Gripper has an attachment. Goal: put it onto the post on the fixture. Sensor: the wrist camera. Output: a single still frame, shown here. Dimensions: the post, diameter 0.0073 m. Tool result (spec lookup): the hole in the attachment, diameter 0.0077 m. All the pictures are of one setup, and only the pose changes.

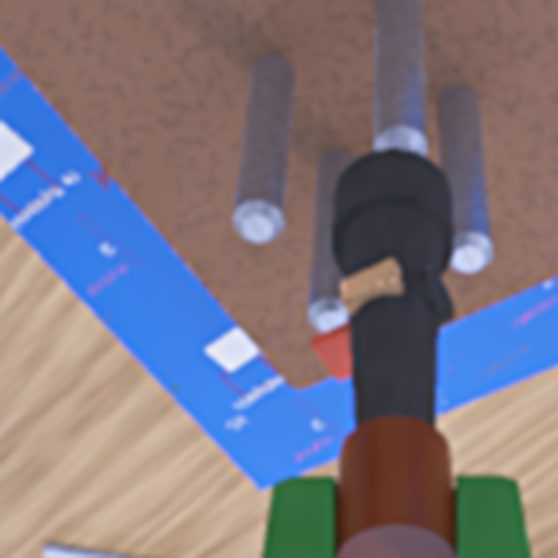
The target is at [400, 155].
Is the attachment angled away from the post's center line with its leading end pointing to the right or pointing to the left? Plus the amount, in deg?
0°
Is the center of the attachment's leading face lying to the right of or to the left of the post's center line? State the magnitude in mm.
1 mm left
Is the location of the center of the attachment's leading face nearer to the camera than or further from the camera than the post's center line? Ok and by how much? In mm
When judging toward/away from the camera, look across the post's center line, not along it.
1 mm nearer
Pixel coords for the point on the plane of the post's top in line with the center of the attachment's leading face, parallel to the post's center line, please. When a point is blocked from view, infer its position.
[392, 150]
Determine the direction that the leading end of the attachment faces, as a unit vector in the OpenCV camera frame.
[-0.01, -0.75, 0.66]
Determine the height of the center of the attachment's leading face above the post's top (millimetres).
11

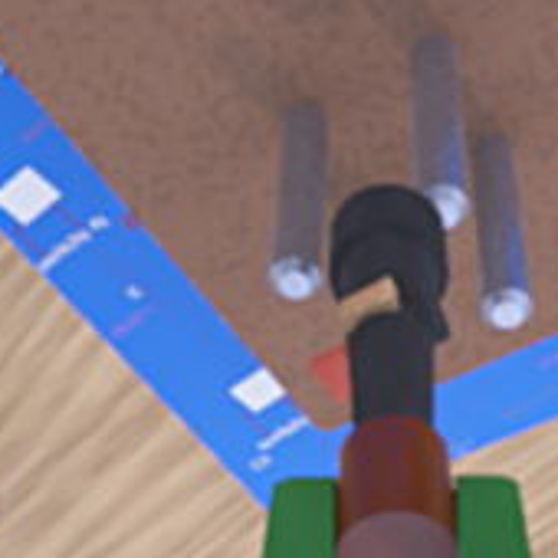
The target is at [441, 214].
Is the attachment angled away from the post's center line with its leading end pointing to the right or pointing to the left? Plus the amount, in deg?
1° left
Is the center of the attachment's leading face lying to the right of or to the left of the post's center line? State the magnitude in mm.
7 mm left
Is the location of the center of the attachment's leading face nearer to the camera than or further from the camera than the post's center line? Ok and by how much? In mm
0 mm
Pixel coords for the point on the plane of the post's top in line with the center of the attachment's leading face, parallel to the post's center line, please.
[387, 219]
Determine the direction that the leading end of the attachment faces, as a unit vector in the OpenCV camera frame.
[-0.02, -0.67, 0.74]
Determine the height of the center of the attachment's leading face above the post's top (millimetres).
4

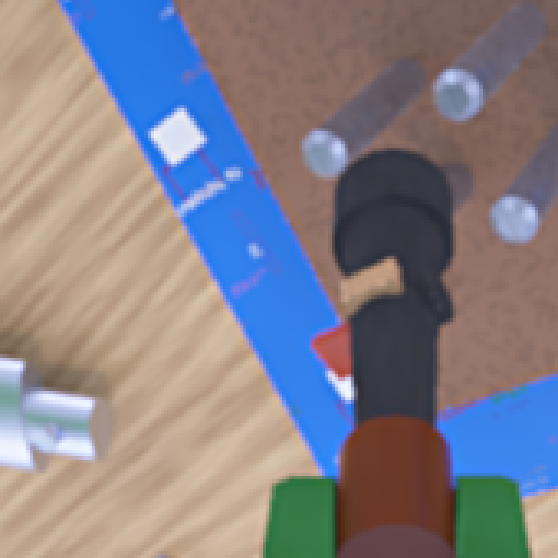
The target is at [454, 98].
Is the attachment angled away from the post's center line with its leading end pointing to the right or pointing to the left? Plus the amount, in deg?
18° left
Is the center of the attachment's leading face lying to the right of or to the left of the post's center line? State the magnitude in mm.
1 mm left
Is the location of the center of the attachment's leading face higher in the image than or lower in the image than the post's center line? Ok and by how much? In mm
6 mm lower
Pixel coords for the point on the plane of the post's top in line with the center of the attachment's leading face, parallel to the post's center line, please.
[449, 136]
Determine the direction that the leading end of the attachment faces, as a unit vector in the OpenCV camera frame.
[-0.01, -0.75, 0.66]
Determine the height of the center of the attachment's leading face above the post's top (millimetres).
26

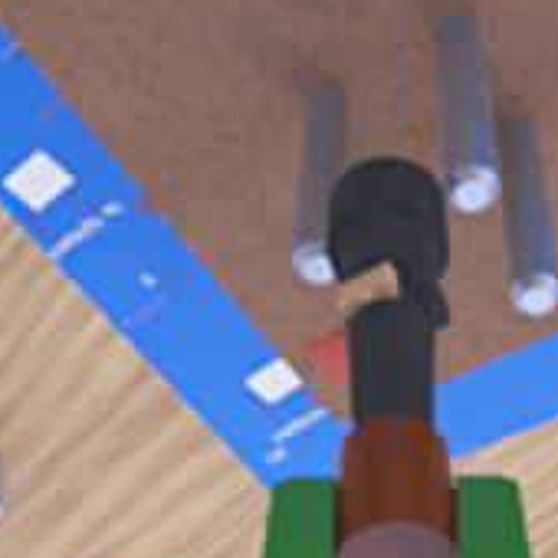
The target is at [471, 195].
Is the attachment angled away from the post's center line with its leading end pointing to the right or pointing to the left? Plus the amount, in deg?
1° left
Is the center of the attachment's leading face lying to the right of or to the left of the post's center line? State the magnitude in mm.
11 mm left
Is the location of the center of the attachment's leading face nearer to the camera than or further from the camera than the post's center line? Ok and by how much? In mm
1 mm further
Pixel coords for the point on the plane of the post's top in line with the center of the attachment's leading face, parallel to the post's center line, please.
[387, 206]
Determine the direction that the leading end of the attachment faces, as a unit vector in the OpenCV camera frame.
[-0.02, -0.73, 0.68]
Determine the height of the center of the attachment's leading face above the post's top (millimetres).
0

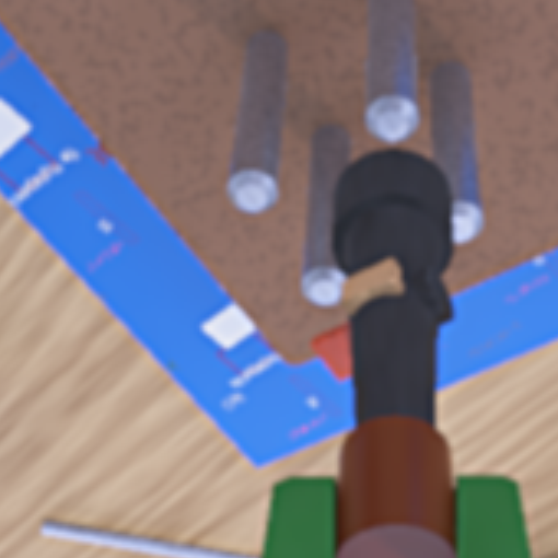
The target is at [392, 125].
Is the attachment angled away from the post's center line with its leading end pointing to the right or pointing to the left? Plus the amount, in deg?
0°
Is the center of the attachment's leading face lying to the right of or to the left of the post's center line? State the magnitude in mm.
0 mm
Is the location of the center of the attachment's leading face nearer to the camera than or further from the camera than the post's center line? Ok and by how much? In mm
0 mm
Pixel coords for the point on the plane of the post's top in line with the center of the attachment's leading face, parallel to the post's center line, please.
[392, 125]
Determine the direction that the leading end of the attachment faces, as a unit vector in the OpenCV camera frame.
[-0.01, -0.75, 0.66]
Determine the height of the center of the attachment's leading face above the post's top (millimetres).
18

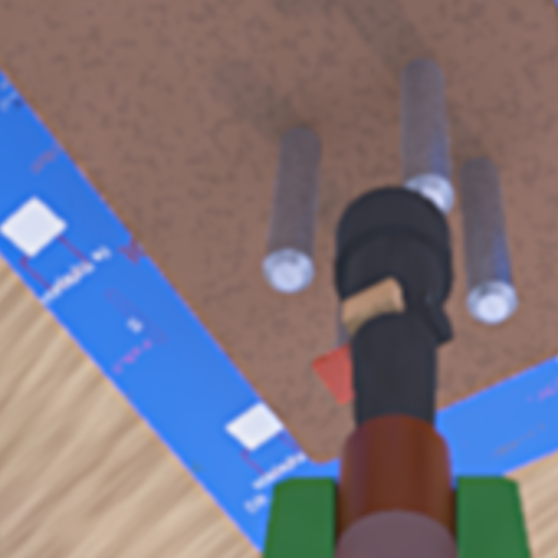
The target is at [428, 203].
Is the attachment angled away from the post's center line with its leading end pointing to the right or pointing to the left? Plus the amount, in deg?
0°
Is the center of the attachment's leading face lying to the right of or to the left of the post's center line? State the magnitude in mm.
5 mm left
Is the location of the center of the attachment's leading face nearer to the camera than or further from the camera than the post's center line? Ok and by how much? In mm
2 mm nearer
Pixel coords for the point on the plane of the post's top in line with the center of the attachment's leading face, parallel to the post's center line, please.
[392, 193]
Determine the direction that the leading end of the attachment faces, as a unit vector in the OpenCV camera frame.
[-0.01, -0.67, 0.74]
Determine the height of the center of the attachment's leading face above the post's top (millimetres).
12

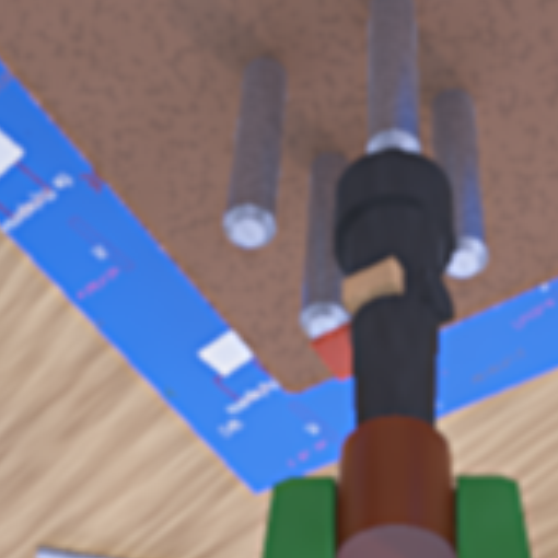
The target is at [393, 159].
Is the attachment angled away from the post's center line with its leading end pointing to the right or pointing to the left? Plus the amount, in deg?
0°
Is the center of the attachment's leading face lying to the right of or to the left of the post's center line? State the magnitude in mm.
0 mm
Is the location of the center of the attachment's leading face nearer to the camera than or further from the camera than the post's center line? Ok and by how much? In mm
0 mm
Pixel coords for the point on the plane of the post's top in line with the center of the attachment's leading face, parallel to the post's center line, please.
[393, 159]
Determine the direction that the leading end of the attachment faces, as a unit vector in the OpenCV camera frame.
[-0.01, -0.75, 0.66]
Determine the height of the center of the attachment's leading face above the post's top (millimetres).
9
